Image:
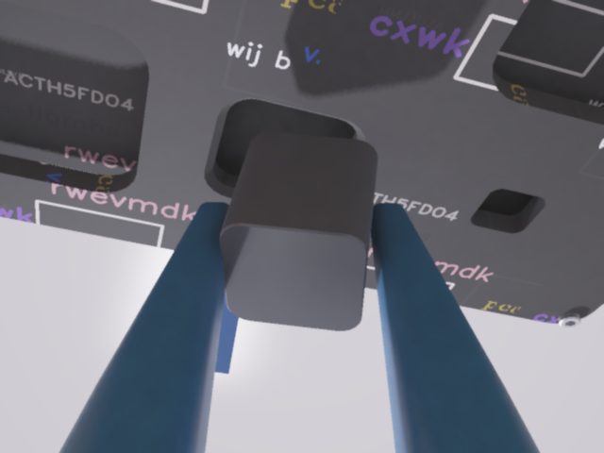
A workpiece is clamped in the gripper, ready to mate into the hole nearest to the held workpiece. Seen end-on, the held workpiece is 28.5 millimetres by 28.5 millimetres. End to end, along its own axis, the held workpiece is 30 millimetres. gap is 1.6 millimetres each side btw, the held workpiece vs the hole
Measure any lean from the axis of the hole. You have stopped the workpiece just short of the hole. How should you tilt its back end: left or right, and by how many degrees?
Right, 6°
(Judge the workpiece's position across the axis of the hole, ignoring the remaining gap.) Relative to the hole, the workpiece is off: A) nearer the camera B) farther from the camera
A
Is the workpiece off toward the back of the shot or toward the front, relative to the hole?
Toward the front
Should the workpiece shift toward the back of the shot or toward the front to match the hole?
Toward the back
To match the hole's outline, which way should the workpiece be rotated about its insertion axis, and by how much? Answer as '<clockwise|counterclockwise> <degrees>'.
clockwise 16
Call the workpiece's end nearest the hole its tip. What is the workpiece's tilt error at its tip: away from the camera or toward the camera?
The tip is off by 8° away from the camera.
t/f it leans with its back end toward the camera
true
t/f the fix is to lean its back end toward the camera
false
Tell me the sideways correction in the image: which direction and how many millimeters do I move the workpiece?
Left, 8 mm
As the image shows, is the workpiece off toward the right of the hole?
Yes
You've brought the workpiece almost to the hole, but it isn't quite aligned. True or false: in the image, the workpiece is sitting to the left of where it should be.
False
